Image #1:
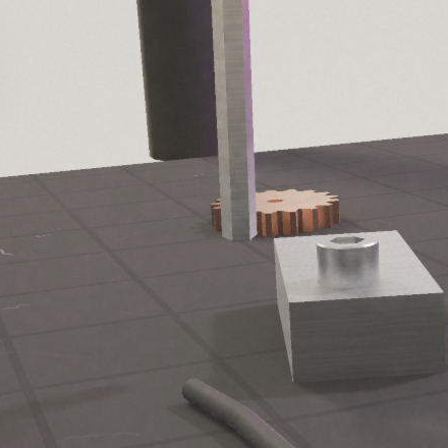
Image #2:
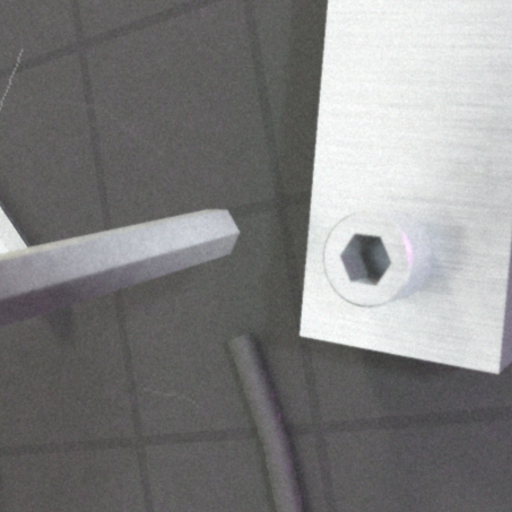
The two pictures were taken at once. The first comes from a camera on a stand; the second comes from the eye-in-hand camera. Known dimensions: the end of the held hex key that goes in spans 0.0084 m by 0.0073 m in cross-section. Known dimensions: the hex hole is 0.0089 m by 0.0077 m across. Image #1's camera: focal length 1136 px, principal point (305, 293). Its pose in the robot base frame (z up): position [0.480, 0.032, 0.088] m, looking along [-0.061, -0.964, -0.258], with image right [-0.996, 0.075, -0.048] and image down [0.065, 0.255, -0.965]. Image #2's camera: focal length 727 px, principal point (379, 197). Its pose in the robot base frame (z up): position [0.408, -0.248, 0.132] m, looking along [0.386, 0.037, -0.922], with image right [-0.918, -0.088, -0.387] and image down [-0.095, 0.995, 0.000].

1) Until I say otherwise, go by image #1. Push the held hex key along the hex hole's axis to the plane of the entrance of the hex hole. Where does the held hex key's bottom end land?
(240, 245)

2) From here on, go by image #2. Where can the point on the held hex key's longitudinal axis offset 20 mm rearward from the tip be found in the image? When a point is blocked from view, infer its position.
(137, 253)

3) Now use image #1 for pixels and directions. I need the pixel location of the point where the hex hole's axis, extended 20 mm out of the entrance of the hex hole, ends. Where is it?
(344, 157)

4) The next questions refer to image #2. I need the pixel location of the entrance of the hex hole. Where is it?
(365, 259)

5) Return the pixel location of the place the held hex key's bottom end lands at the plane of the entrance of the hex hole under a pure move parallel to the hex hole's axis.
(226, 230)

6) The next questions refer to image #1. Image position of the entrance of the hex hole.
(347, 240)

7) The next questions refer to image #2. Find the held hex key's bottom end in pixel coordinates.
(219, 231)

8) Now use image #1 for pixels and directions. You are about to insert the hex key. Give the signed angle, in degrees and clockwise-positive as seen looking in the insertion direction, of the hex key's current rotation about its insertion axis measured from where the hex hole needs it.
-5°

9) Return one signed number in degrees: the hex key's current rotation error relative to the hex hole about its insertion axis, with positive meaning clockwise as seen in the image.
-5

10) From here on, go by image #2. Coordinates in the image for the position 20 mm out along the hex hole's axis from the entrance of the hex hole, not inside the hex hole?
(302, 271)

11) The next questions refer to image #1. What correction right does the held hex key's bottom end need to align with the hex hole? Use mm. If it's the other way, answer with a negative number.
25.8

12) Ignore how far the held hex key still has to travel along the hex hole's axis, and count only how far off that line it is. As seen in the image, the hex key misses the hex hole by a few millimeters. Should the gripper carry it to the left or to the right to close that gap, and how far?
To the right, 25.8 mm

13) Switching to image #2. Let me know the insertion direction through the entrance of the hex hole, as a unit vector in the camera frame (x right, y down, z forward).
[0.39, 0.00, 0.92]

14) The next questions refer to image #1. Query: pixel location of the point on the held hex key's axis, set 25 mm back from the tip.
(235, 135)

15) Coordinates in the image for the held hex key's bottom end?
(239, 237)

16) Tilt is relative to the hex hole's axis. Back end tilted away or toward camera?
toward

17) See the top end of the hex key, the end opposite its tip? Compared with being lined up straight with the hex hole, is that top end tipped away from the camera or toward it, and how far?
Toward the camera, 6 degrees.

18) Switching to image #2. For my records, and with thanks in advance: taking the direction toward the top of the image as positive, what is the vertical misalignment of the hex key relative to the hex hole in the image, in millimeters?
+7.2 mm

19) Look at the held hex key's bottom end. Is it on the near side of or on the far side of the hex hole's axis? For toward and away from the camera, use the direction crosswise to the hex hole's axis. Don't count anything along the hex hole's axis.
Far side

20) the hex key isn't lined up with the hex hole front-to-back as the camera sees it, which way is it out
back, away from the camera
